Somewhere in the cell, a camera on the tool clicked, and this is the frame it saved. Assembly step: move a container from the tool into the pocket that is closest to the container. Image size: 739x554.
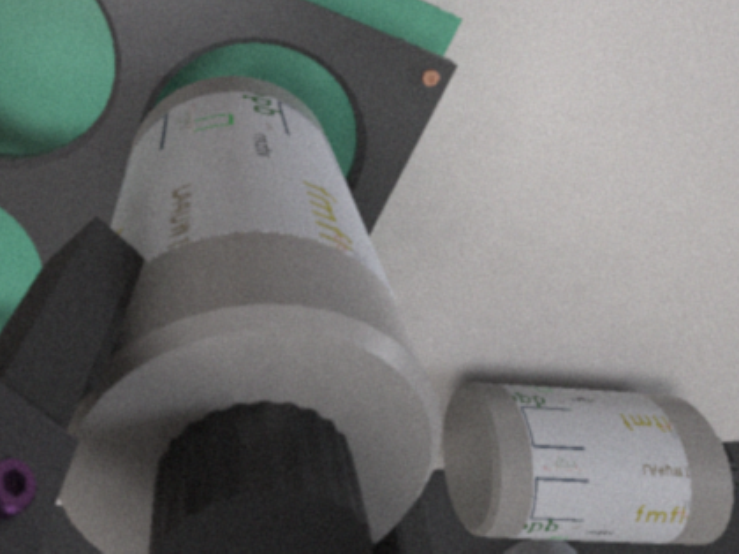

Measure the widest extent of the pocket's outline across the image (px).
213
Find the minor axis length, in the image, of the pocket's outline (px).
195
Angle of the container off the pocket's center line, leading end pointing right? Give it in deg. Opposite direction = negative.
-3
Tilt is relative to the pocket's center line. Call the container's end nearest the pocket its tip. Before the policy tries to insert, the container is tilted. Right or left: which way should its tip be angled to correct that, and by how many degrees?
Right, 3 degrees
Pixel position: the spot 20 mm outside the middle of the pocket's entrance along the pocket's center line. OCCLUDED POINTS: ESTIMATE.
(254, 182)
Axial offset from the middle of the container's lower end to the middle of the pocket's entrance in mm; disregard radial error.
4.1 mm
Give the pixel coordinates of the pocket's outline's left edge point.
(145, 147)
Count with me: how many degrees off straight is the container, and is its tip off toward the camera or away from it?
2 degrees, toward the camera.
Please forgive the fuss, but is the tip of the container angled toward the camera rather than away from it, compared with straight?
Yes
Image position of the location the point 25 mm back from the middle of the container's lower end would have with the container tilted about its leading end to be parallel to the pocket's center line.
(228, 214)
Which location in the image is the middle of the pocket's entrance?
(253, 149)
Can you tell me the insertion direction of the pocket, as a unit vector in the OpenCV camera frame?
[-0.07, -0.36, 0.93]
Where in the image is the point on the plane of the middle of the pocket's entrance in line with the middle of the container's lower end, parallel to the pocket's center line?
(231, 161)
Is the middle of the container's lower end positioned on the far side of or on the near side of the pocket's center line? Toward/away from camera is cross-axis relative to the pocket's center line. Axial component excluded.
far side
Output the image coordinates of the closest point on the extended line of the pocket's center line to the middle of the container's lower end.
(253, 155)
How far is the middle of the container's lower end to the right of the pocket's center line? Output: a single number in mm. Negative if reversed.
-5.7
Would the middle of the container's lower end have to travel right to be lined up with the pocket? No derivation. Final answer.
yes
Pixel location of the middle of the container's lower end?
(231, 167)
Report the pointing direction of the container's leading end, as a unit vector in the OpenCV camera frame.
[-0.13, -0.39, 0.91]
